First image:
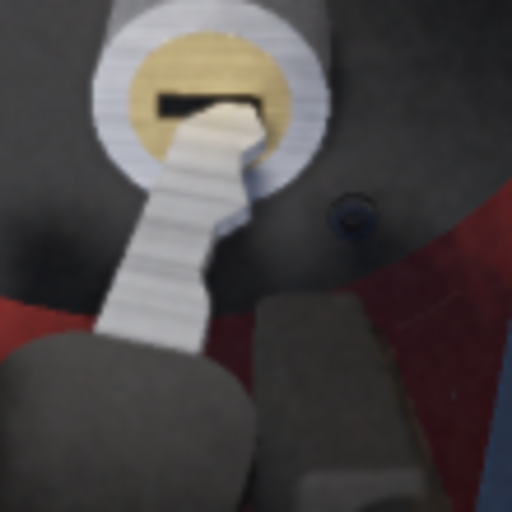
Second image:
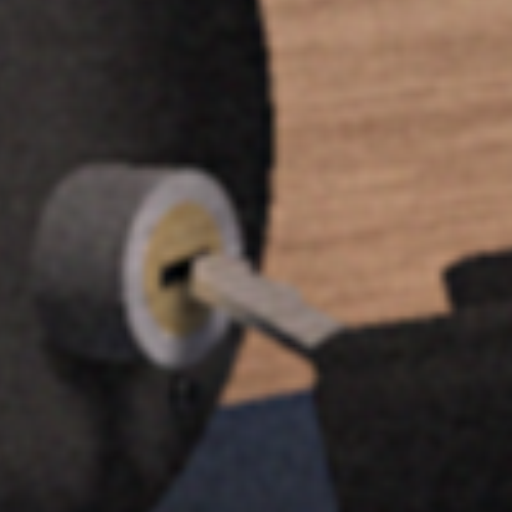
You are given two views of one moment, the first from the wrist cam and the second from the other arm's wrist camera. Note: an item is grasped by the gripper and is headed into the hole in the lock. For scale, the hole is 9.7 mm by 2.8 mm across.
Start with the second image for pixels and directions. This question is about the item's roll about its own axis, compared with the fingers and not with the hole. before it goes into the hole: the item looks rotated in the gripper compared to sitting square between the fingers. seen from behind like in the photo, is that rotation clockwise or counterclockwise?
counterclockwise
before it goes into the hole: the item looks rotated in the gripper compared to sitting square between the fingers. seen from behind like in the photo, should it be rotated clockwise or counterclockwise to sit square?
clockwise
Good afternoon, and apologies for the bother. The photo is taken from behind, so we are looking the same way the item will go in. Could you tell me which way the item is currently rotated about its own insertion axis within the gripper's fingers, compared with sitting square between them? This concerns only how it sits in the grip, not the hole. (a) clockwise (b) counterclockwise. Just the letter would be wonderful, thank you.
b
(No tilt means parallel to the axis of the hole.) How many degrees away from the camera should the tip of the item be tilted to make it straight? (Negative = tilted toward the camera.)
-8°
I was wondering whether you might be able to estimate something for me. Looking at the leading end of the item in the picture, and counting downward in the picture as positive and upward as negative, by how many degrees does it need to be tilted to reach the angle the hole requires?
+19°
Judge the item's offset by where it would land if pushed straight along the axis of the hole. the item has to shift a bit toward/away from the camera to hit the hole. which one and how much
toward, 2.7 mm
